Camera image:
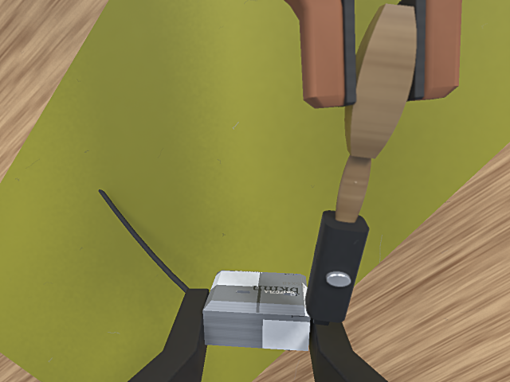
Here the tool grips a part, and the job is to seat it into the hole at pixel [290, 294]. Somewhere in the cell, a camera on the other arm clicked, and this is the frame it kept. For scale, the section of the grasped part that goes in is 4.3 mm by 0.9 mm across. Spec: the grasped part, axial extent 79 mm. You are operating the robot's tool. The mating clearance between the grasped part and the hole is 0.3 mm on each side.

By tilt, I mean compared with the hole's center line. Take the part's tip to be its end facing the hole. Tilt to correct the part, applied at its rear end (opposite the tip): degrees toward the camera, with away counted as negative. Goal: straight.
-5°
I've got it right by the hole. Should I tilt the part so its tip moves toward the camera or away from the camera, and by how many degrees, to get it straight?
Tip toward the camera, 5°
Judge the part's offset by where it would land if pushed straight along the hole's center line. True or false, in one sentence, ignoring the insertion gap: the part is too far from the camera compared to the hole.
False, it is not too far from the camera.
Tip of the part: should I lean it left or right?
Right.
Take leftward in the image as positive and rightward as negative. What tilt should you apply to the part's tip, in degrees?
-7°
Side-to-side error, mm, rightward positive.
10 mm
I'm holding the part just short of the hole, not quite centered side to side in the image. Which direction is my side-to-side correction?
Leftward.
